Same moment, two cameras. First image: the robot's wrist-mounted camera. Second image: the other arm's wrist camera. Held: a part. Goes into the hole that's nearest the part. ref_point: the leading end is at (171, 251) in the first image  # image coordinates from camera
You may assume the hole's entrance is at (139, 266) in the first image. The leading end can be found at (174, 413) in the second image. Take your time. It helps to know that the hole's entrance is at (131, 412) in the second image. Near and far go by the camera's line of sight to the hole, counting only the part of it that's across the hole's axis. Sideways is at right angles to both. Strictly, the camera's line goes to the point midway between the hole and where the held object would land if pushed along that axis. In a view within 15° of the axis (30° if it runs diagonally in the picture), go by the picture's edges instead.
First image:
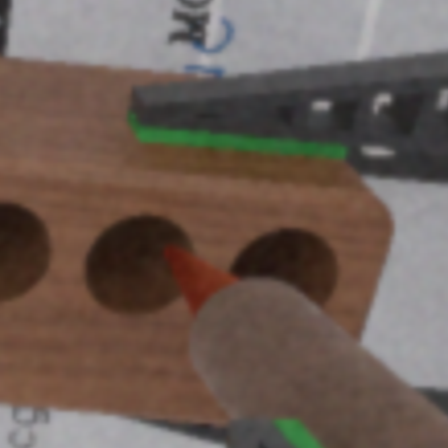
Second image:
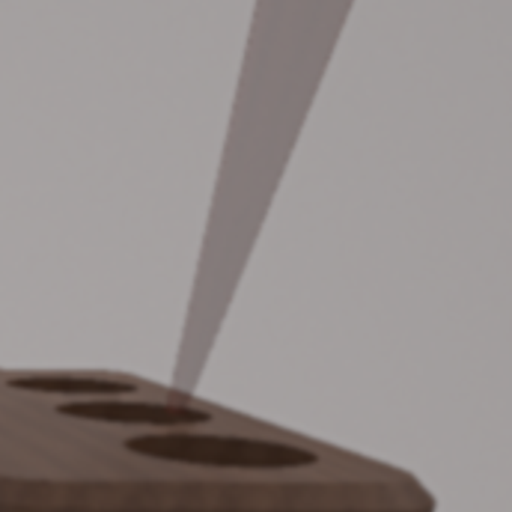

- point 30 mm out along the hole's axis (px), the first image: (180, 350)
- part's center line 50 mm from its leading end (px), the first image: (244, 330)
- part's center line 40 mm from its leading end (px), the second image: (294, 28)
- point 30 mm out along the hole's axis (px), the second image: (170, 133)
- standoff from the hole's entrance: 0.6 mm
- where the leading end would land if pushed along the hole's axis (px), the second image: (173, 418)
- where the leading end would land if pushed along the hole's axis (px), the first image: (170, 250)
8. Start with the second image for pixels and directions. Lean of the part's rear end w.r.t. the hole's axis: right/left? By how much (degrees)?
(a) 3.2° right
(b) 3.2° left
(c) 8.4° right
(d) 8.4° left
c
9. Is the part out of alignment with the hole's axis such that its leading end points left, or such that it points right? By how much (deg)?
left, 8.4°
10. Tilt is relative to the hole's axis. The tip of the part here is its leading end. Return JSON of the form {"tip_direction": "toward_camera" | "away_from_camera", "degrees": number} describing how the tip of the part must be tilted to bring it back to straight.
{"tip_direction": "away_from_camera", "degrees": 7.5}
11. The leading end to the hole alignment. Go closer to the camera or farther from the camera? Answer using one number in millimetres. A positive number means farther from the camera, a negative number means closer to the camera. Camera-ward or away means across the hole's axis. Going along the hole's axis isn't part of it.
+2.7
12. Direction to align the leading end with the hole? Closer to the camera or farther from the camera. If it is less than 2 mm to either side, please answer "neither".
farther
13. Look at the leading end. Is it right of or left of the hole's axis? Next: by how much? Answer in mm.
right, 4.5 mm
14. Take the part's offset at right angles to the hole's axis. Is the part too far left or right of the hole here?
right
